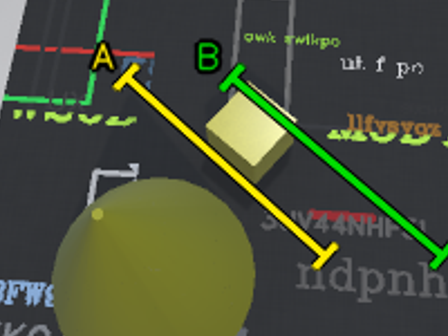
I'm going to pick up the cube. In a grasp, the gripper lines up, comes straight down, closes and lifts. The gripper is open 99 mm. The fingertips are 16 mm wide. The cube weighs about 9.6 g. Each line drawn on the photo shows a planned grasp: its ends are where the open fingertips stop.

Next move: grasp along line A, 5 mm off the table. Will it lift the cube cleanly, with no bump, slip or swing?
Yes.
